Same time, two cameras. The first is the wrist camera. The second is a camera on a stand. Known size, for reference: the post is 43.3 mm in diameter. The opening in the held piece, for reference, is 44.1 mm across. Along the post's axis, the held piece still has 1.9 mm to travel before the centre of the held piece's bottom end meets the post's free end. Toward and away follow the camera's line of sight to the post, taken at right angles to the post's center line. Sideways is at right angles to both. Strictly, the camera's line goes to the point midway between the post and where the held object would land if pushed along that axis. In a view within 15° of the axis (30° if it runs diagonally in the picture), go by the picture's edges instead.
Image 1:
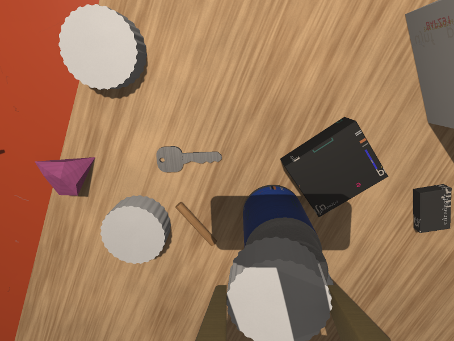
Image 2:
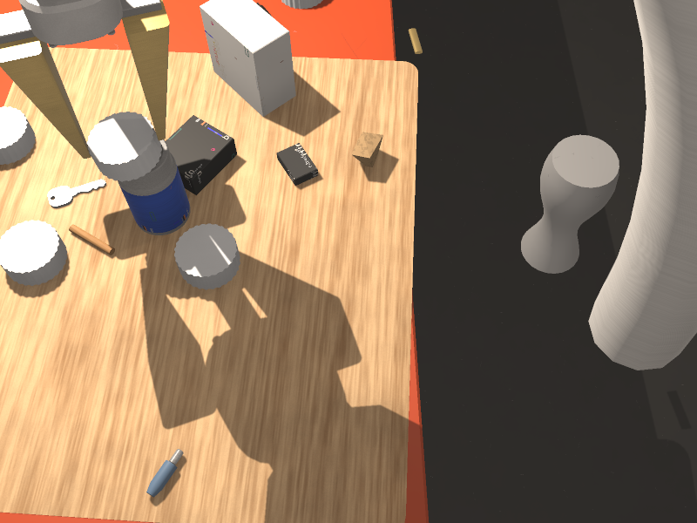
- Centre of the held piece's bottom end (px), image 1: (275, 278)
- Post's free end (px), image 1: (288, 275)
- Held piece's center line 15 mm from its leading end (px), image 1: (277, 297)
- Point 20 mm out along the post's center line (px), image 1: (296, 301)
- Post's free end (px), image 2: (139, 153)
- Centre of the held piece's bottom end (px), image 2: (129, 154)
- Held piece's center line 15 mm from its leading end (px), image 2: (122, 142)
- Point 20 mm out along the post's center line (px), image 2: (133, 136)
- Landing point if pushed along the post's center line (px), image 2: (130, 156)
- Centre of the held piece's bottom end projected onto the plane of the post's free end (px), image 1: (275, 275)
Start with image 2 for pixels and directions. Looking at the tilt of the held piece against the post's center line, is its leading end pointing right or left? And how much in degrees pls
Right, 3.8°
